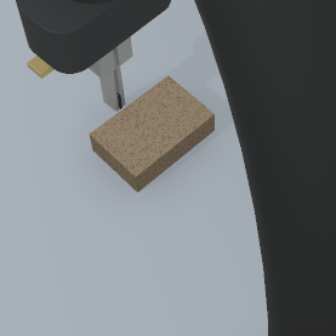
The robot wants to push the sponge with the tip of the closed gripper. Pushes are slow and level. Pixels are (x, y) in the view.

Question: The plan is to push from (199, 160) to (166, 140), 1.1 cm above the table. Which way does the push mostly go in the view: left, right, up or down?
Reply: left

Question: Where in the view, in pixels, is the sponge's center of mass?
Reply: (153, 132)

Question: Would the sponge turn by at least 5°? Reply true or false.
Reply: false
